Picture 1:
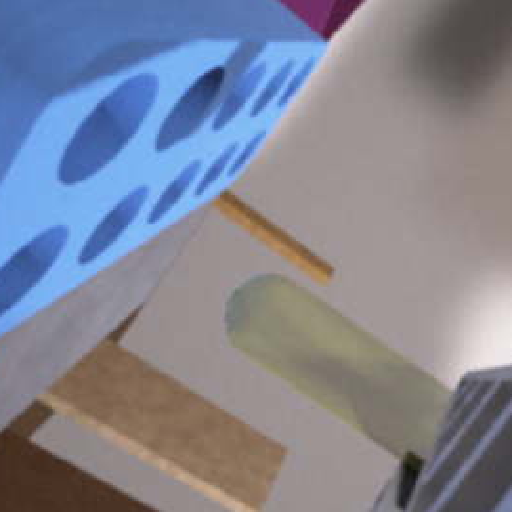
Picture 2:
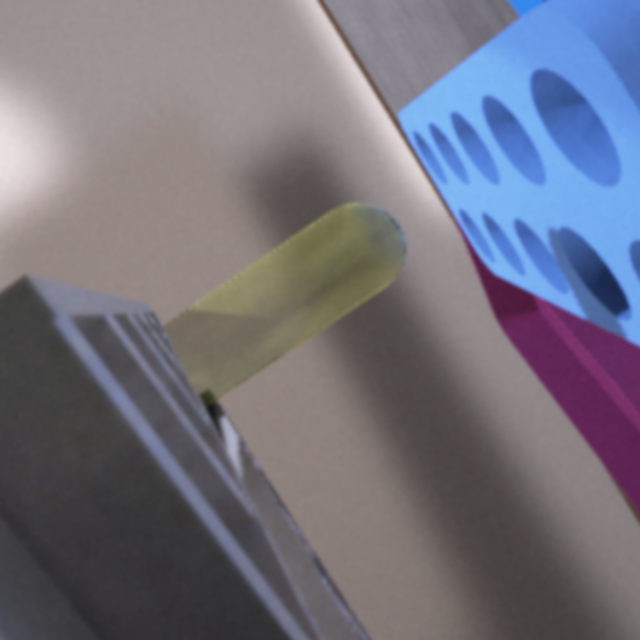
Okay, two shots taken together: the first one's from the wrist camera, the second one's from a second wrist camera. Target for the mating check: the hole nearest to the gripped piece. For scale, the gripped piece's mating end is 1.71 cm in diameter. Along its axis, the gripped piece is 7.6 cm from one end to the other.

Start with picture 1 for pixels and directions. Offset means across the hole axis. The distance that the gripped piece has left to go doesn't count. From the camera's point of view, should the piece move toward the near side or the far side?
Toward the far side.

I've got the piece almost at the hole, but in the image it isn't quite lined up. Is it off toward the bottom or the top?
top

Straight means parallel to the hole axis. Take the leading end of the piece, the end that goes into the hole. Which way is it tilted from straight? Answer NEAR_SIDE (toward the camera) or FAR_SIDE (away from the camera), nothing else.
FAR_SIDE

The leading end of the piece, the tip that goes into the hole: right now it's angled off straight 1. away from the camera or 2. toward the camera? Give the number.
1
